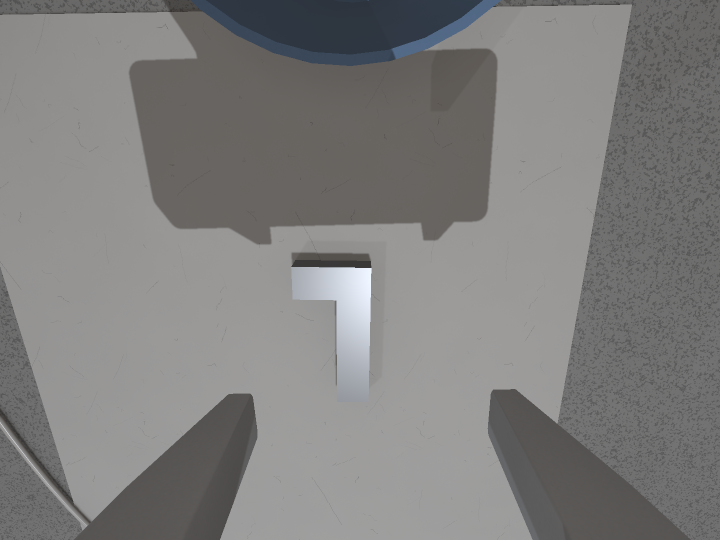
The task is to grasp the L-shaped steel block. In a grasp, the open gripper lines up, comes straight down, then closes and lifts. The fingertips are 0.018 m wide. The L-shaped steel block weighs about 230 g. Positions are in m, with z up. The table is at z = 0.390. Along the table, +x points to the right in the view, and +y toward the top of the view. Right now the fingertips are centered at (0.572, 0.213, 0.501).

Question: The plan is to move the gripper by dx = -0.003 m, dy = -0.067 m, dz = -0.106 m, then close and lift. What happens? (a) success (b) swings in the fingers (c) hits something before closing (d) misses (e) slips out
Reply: a

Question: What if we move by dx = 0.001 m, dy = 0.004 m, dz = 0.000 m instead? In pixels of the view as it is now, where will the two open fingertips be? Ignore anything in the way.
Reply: (257, 405) and (493, 401)

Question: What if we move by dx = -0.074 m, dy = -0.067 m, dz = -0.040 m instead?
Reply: (136, 475) and (293, 473)

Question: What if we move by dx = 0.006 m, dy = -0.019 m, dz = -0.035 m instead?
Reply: (295, 398) and (474, 395)

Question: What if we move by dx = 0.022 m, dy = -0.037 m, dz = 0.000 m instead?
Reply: (325, 501) and (541, 499)

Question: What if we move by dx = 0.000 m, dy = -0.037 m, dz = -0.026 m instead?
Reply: (279, 446) and (460, 443)

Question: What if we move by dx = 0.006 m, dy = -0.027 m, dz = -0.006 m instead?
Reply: (281, 464) and (492, 461)

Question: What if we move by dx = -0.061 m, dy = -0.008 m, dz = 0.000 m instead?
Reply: (77, 433) and (302, 430)

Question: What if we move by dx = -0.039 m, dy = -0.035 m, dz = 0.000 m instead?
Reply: (154, 495) and (367, 492)
